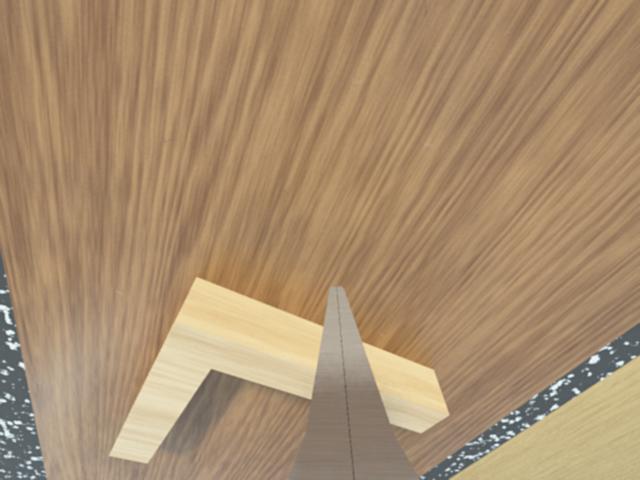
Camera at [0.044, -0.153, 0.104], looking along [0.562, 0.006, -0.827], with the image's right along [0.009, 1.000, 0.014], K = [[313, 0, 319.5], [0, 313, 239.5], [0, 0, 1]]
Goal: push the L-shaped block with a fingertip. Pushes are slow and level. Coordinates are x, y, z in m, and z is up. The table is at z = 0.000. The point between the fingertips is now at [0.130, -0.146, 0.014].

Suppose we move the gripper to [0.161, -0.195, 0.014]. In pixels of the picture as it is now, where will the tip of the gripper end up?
[224, 344]

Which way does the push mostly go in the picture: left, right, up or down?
left

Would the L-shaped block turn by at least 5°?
Yes
